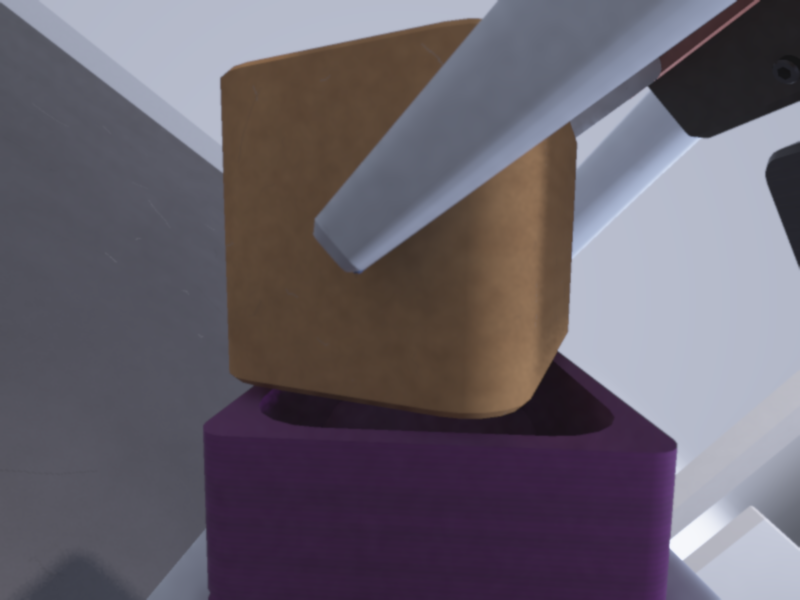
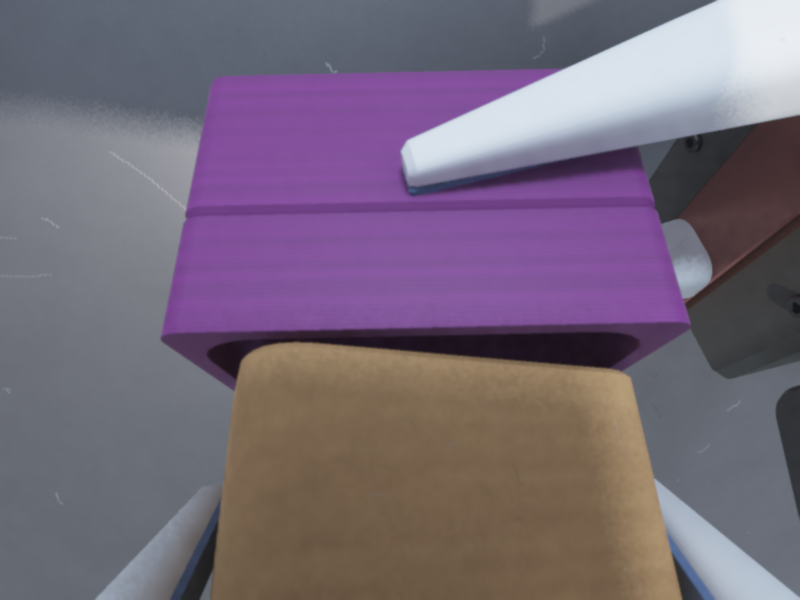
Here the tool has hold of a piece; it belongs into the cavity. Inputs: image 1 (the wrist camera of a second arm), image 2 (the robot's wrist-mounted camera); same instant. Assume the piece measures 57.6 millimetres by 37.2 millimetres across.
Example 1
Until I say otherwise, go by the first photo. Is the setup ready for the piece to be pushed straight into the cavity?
No. Turn the piece 21° counterclockwise, as seen from its rear end. Then push it straight in.
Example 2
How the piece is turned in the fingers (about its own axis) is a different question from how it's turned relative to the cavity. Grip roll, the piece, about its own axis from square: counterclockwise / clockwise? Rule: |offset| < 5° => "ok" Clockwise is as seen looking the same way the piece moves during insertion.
Clockwise
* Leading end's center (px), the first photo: (432, 348)
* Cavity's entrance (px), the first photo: (431, 360)
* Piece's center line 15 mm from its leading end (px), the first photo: (433, 253)
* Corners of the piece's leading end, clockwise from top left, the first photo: (211, 378), (403, 318), (566, 330), (508, 427)
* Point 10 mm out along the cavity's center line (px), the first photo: (432, 298)
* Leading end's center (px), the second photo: (424, 388)
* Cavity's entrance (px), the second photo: (420, 376)
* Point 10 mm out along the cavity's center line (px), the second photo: (422, 439)
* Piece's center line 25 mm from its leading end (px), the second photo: (433, 565)
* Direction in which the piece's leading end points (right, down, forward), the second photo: [-0.03, -0.92, 0.40]
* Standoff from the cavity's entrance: 2 mm
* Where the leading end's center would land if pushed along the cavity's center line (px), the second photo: (424, 376)
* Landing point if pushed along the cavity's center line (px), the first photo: (432, 361)
